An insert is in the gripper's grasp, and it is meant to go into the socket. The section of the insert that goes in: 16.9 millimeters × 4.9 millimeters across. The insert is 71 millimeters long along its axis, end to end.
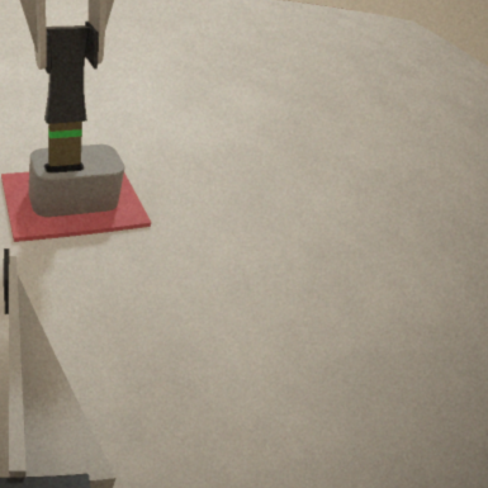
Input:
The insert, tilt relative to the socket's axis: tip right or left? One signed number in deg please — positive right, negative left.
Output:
3

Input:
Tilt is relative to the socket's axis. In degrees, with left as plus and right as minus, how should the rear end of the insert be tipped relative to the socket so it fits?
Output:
-3°

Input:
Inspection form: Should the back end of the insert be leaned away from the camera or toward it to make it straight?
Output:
The back end should be leaned 9° toward the camera.

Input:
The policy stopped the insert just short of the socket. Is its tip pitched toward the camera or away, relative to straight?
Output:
Its tip is pitched toward the camera.

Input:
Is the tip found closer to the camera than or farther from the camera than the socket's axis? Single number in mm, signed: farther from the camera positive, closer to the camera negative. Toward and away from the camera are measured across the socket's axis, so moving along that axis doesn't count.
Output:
0

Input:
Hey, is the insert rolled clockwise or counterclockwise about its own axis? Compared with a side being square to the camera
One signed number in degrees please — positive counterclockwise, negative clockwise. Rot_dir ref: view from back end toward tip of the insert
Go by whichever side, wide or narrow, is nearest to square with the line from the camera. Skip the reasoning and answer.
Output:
14

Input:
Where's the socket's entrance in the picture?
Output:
(64, 166)

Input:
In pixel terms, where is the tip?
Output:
(64, 163)

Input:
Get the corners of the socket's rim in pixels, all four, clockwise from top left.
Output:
(44, 164), (80, 161), (83, 169), (47, 172)

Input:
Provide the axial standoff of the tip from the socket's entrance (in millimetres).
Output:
2 mm

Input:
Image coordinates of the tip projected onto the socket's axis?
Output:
(64, 163)

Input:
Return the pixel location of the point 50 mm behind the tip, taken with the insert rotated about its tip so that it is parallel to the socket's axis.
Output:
(71, 76)

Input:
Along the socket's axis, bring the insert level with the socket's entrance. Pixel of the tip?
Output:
(64, 166)

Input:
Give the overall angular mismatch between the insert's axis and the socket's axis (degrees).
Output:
10°
